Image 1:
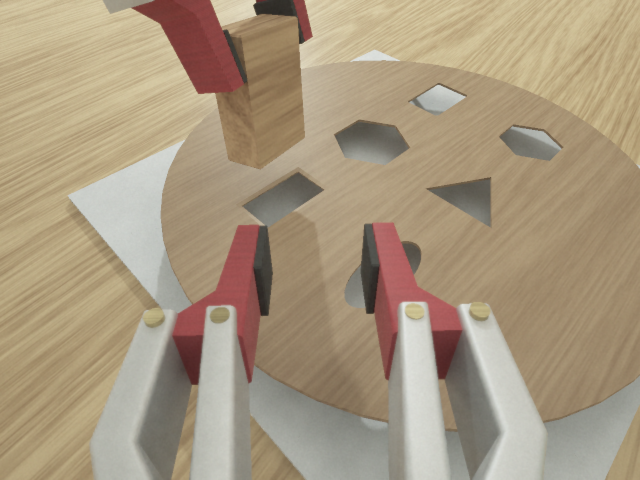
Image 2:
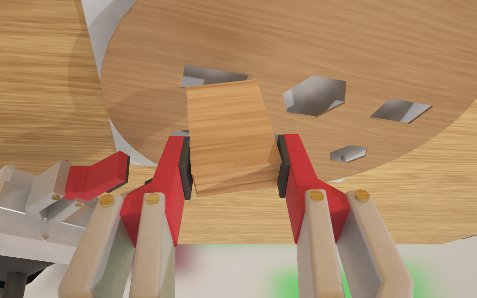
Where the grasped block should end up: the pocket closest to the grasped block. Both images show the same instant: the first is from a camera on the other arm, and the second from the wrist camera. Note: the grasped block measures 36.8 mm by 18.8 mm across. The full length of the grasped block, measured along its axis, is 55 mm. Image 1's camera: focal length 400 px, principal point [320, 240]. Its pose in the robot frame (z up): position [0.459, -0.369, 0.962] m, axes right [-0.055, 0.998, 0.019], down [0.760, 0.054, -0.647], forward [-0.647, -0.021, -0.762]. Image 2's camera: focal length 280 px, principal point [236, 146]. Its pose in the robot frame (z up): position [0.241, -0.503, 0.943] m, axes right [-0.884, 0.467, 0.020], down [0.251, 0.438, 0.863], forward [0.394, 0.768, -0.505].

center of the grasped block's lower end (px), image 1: [268, 149]
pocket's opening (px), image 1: [283, 196]
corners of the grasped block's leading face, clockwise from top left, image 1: [230, 161], [275, 132], [303, 138], [260, 169]
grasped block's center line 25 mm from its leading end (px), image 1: [262, 98]
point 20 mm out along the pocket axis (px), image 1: [281, 165]
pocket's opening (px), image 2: [214, 82]
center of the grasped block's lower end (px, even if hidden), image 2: [222, 95]
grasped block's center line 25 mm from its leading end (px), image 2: [228, 129]
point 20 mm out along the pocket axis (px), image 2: [213, 108]
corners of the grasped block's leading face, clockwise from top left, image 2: [187, 86], [255, 79], [254, 104], [192, 111]
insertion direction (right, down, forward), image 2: [-0.02, -0.86, 0.50]
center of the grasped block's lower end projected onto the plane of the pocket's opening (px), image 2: [222, 68]
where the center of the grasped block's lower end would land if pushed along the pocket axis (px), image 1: [271, 181]

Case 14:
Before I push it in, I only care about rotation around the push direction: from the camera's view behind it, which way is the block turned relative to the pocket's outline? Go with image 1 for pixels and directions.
Counterclockwise

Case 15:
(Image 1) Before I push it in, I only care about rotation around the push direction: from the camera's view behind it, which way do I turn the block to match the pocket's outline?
Clockwise

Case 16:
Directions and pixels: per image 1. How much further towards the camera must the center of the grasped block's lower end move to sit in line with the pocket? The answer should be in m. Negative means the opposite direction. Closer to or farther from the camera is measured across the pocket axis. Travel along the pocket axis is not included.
+0.012

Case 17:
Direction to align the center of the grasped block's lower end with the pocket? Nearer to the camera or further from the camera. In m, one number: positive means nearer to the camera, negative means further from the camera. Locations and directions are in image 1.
+0.012

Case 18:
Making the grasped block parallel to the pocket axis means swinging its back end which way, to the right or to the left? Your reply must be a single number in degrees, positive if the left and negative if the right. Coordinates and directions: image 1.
-2

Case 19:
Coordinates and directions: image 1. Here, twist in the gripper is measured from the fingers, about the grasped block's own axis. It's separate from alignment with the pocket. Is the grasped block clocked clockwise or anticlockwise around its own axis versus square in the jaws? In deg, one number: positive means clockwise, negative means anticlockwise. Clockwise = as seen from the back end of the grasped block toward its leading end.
-1

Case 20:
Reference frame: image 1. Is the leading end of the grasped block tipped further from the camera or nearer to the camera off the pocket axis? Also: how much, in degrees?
nearer, 11°
